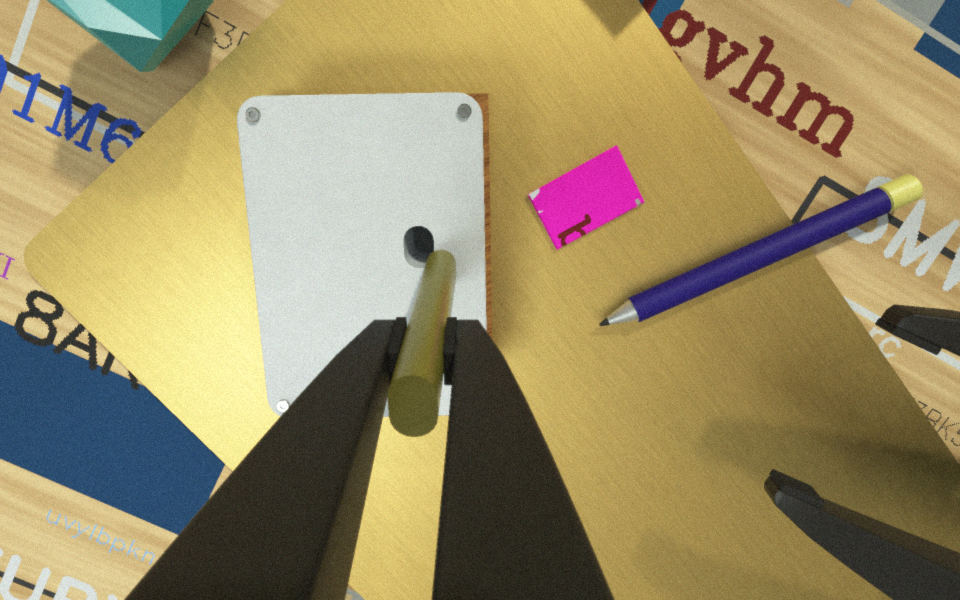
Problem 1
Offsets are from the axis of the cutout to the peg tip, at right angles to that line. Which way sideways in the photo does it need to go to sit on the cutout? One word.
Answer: left
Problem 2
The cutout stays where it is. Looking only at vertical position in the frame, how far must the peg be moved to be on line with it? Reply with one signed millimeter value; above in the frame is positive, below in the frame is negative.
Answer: +6.9 mm
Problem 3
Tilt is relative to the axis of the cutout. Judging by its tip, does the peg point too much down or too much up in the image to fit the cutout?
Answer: up
